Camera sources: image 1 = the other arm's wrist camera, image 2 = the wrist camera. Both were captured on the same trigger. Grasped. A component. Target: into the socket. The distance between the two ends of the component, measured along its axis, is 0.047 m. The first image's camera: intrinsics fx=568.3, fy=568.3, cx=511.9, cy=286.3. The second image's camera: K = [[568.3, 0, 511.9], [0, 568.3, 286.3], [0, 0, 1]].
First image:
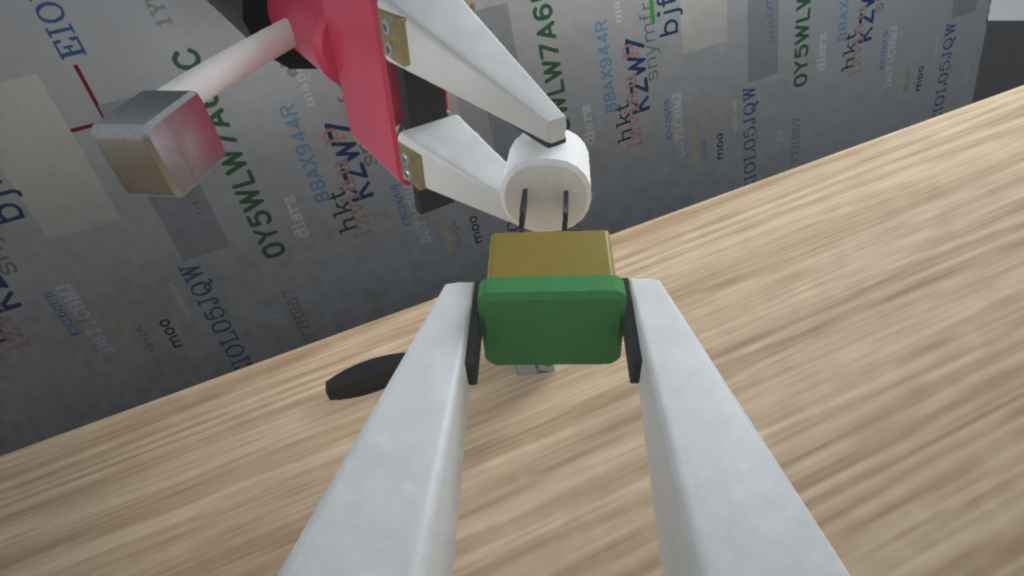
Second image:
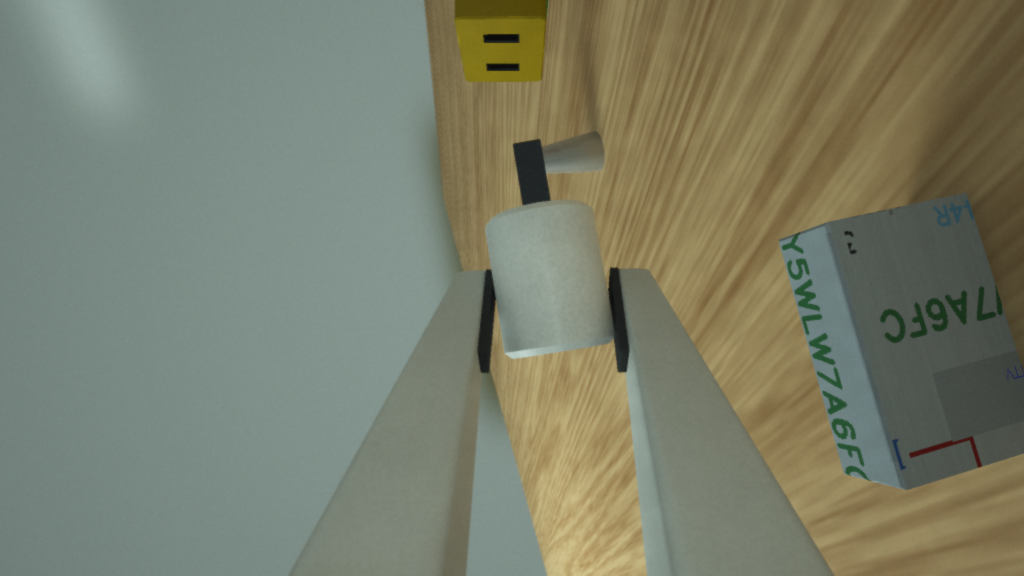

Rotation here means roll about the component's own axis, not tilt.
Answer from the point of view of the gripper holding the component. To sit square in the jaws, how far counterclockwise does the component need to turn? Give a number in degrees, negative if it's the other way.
0
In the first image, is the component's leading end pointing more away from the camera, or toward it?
Toward
